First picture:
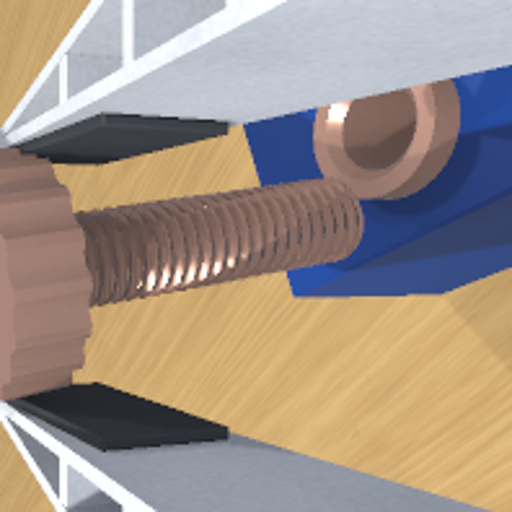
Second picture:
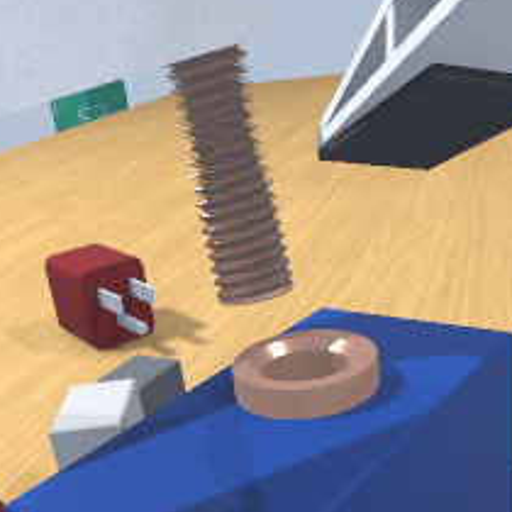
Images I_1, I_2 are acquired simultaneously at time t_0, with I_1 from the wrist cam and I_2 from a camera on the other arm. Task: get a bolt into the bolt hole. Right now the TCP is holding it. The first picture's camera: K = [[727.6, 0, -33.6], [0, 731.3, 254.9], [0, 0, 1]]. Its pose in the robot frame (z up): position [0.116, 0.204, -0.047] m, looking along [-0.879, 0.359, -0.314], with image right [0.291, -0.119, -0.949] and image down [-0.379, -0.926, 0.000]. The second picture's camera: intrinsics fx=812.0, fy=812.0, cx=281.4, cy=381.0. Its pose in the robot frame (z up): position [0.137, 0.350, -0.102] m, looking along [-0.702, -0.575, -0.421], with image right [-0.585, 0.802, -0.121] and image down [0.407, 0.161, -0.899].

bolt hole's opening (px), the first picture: (368,126)
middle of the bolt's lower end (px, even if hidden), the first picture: (330,219)
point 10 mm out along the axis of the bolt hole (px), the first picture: (326,122)
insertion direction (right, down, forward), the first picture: [0.95, 0.00, 0.31]
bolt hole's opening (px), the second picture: (303,357)
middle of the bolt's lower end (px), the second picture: (256,294)
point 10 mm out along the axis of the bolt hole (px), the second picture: (297,306)
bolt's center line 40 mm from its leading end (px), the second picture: (210,84)
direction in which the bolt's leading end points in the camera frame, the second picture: [0.20, 0.93, 0.31]
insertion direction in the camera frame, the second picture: [0.12, 0.90, 0.42]
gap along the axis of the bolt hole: 7.9 mm
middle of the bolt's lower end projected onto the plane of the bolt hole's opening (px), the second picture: (262,331)
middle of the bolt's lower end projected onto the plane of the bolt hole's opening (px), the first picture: (363,219)
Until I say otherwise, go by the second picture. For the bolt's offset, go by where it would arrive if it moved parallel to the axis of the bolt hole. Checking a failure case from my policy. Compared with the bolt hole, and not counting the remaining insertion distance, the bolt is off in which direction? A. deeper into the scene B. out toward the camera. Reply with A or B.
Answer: A
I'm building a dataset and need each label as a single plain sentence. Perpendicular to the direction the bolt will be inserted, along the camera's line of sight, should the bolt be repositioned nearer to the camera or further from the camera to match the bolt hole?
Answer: It should be repositioned nearer to the camera.
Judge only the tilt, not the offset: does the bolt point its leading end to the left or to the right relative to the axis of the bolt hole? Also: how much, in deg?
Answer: right, 4°
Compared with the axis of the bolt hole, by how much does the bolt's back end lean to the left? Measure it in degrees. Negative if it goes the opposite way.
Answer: 4
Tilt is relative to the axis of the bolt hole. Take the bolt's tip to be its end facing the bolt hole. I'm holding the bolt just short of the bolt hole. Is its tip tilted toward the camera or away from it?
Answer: Toward the camera.
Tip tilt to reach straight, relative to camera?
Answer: 7° away from the camera.
